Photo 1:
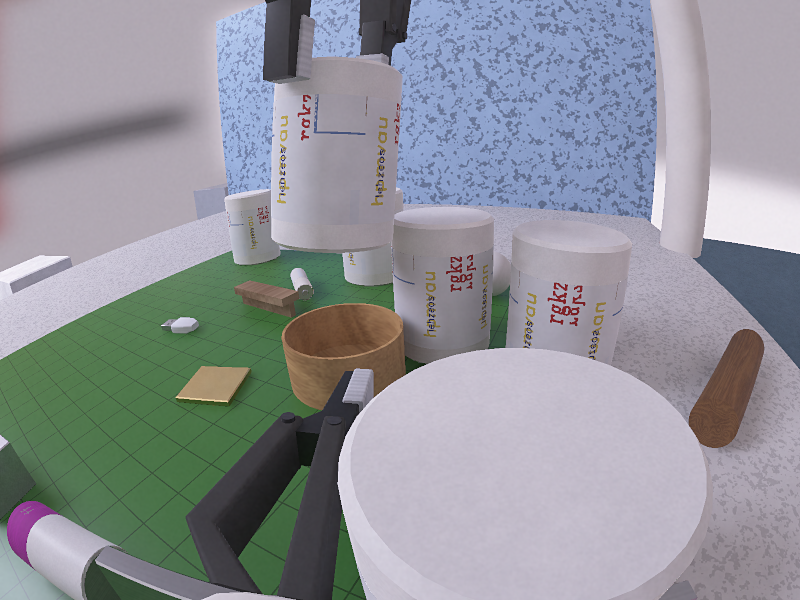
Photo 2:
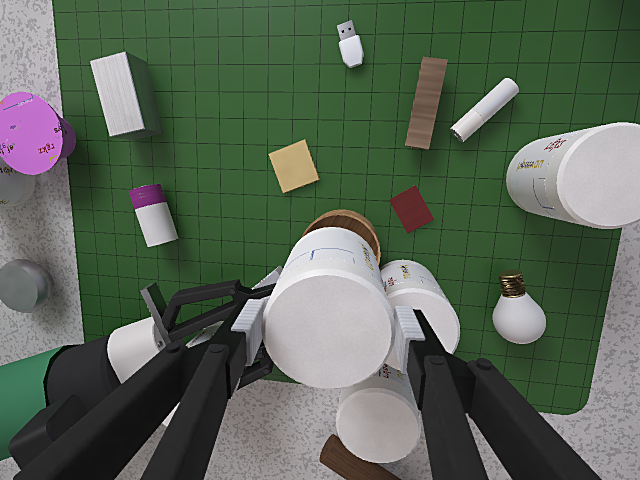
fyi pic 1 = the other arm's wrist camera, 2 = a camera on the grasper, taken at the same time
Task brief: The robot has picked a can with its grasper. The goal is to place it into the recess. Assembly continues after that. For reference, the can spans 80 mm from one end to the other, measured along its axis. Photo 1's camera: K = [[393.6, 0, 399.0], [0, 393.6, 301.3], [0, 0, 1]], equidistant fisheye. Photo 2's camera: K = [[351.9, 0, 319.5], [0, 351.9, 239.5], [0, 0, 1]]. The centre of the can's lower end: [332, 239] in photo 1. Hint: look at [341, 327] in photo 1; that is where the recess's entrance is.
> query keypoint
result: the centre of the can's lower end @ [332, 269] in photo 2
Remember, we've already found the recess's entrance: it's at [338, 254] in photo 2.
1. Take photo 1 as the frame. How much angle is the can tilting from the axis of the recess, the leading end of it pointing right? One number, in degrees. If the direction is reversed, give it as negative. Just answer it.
-7
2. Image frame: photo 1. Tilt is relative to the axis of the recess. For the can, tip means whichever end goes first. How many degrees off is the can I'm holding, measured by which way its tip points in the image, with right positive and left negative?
-7°
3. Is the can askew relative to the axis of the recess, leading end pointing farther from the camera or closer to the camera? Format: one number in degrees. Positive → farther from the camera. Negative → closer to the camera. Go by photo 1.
-1
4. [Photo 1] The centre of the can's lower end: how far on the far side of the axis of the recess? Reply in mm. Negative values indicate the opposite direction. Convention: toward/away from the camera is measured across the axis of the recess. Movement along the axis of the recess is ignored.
0.0
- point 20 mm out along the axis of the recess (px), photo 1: [337, 291]
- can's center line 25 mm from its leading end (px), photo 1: [333, 187]
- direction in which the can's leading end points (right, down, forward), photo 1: [-0.06, 0.94, 0.35]
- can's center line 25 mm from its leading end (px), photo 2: [331, 284]
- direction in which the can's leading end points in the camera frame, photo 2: [0.06, -0.26, 0.96]
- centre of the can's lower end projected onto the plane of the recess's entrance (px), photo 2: [338, 254]
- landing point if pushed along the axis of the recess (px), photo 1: [342, 327]
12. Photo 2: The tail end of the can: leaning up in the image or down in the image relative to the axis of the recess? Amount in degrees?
5° down
